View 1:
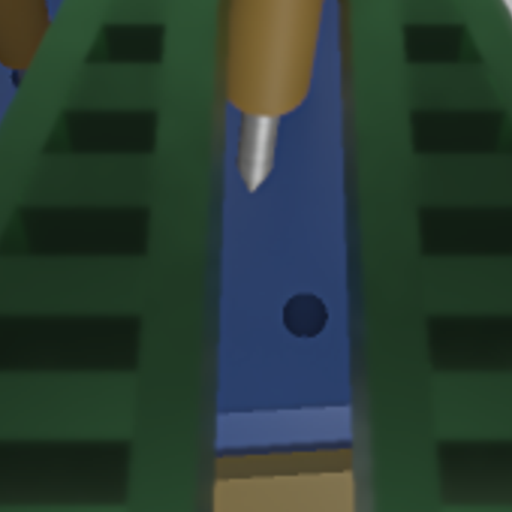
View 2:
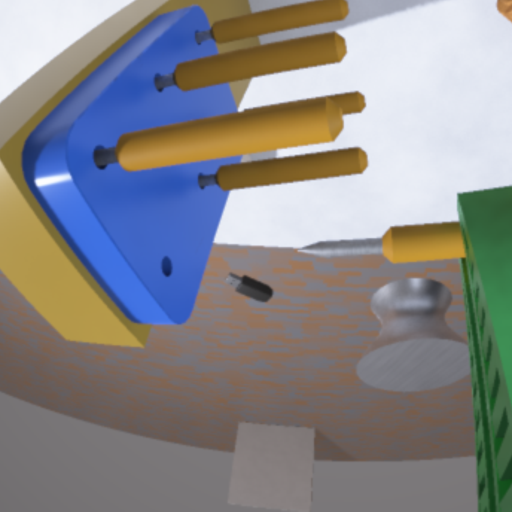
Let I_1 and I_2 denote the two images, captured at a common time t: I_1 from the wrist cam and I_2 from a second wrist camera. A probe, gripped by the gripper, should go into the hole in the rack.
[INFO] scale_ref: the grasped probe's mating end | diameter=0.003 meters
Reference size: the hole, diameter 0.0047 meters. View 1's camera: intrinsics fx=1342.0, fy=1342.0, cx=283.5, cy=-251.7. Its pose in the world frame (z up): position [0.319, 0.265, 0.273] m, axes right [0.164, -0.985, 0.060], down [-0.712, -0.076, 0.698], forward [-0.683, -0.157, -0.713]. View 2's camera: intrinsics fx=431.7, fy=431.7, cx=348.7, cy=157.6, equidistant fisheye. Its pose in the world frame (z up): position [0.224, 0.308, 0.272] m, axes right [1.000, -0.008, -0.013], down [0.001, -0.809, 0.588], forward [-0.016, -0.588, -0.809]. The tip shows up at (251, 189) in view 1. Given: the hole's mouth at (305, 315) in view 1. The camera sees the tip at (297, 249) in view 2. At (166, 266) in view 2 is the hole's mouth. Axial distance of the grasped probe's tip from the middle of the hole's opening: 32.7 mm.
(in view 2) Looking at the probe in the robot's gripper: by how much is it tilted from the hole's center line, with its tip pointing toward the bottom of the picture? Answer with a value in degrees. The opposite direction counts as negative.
-3
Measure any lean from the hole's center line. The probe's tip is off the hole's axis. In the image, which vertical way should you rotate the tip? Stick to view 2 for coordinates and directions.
Down
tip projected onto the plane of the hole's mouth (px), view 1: (256, 343)
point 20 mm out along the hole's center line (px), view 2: (247, 262)
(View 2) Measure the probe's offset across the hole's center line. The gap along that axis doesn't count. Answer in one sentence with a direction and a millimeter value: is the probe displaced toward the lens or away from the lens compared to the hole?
It is displaced 5.5 mm toward the lens.
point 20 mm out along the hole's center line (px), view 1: (307, 226)
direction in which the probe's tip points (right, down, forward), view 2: [-1.00, 0.07, 0.07]
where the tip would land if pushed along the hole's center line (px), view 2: (153, 259)
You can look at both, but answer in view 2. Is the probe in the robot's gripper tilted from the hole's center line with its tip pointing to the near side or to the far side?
near side
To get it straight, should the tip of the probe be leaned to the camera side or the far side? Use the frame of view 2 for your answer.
Lean it 3° to the far side.
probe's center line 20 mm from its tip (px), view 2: (403, 243)
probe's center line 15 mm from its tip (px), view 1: (262, 96)
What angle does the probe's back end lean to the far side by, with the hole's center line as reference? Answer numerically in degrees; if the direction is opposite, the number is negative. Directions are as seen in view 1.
0
